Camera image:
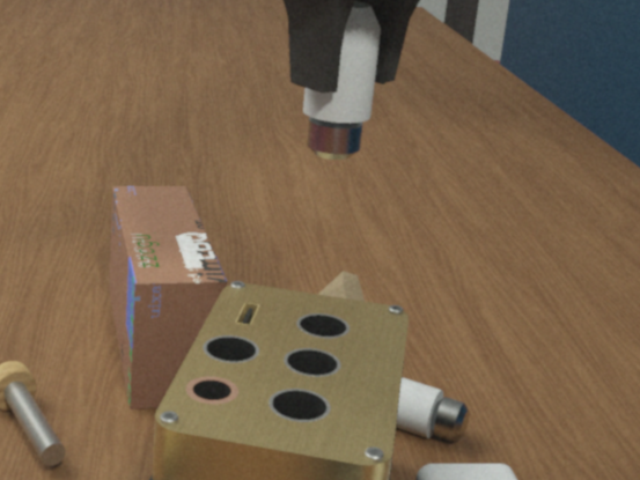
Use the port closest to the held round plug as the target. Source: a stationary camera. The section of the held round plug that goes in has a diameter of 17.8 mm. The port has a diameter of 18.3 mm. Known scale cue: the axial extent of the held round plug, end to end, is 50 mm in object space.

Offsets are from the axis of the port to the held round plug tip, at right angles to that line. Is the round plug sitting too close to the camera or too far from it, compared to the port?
Too close
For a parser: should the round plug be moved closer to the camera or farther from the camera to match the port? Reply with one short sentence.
It should be moved farther from the camera.
